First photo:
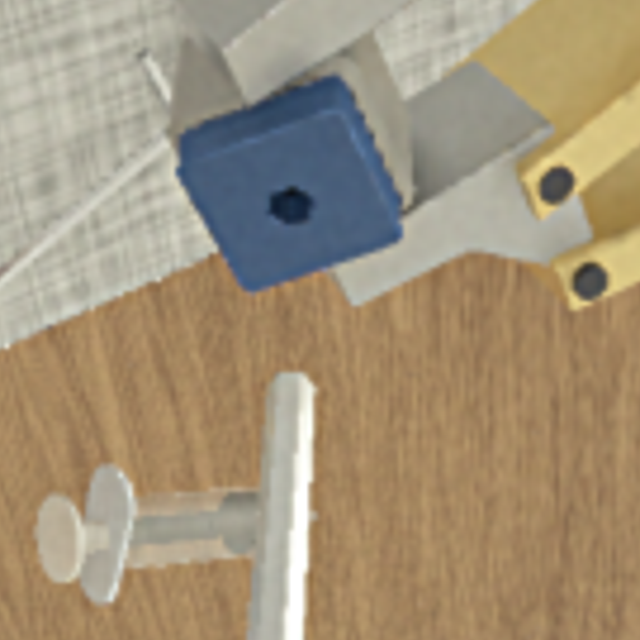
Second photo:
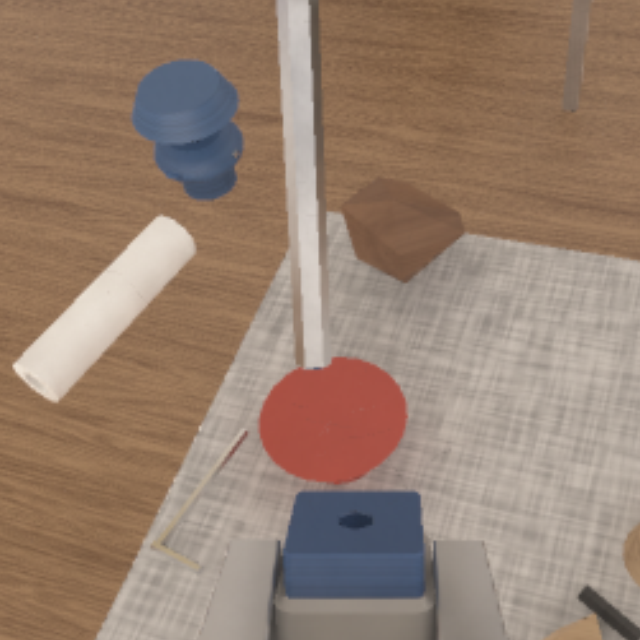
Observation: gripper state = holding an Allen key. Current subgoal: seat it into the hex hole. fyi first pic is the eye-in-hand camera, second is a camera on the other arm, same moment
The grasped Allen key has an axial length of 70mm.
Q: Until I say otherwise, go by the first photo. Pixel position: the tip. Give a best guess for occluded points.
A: x=291, y=385
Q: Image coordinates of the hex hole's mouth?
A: x=290, y=208
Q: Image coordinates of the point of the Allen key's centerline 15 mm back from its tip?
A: x=283, y=498
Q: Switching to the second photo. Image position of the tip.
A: x=313, y=365
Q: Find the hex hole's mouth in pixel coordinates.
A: x=355, y=519
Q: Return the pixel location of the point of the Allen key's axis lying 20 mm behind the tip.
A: x=306, y=204
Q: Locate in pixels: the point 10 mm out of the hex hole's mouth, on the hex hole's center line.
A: x=354, y=453
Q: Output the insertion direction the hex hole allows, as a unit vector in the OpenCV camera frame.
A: [0.01, 0.91, 0.42]
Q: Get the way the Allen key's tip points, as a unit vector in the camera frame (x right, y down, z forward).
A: [0.01, 0.92, 0.38]
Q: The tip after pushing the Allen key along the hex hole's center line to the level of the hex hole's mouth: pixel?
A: x=319, y=513
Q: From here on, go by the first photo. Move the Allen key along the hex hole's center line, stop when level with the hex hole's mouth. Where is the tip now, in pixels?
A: x=293, y=249
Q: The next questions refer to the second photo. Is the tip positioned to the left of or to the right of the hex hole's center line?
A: Left
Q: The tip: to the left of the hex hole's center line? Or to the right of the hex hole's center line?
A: Left
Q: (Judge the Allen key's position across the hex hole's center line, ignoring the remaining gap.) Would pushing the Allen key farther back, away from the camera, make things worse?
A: Yes
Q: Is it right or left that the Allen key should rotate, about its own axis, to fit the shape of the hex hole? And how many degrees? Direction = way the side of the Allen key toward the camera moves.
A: 23 degrees right
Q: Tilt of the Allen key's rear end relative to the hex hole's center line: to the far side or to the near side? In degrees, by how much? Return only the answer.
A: 2 degrees to the far side
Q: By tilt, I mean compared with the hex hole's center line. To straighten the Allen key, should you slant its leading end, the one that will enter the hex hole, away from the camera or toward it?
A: away
